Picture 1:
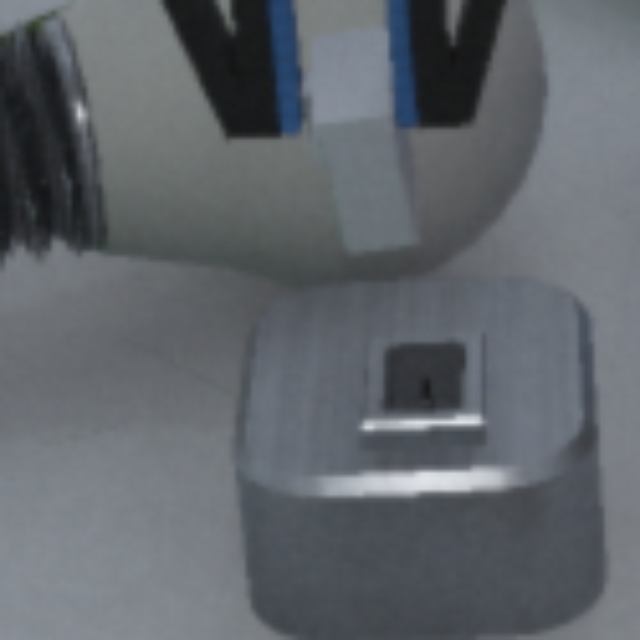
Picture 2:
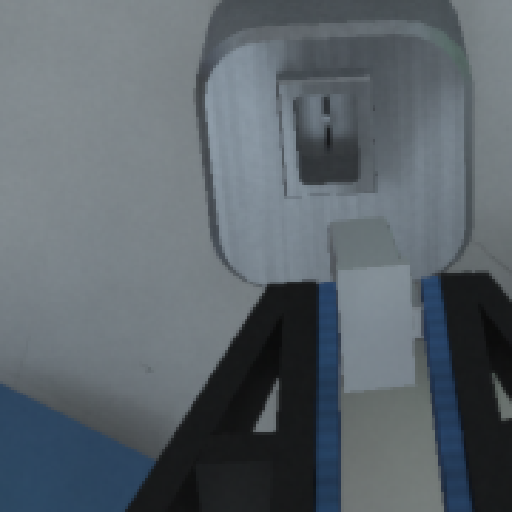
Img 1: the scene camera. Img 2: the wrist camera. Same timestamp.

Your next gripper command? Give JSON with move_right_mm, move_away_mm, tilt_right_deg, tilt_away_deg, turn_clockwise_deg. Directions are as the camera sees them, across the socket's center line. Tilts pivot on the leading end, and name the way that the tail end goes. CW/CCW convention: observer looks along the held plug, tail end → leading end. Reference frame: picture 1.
{"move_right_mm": 2.5, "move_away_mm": -9.7, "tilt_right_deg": 6, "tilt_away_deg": 13, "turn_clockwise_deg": 0}
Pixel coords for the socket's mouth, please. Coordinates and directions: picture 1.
(424, 376)
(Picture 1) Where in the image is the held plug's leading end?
(382, 210)
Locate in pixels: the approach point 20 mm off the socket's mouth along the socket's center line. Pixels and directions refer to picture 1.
(407, 181)
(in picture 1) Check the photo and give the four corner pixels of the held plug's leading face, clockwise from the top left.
(347, 175), (417, 166), (418, 247), (346, 256)
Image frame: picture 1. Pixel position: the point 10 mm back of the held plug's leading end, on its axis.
(363, 128)
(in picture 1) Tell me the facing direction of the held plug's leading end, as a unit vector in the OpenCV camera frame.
[0.18, 0.81, 0.55]
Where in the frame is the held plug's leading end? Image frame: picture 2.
(359, 266)
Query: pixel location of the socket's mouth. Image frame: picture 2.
(327, 139)
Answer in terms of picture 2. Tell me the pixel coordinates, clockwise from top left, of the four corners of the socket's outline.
(292, 95), (356, 92), (360, 182), (299, 185)
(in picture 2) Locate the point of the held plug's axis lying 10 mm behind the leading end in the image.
(369, 302)
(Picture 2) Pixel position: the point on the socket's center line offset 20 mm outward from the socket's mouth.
(327, 235)
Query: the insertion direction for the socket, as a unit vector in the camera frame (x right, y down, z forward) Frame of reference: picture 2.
[-0.04, -0.43, 0.90]
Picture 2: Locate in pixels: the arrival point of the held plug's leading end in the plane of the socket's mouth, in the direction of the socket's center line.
(357, 207)
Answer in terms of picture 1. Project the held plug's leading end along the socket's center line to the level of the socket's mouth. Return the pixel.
(392, 325)
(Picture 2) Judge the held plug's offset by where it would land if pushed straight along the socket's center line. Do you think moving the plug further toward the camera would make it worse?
No
